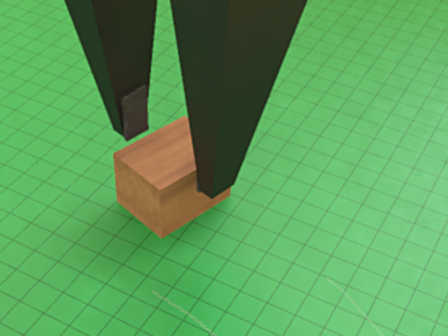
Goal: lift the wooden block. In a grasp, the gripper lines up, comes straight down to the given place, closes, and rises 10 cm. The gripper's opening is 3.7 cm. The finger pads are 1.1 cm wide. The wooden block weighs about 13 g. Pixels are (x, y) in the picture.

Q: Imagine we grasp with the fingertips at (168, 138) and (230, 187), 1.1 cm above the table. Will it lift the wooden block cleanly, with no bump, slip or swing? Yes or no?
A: Yes
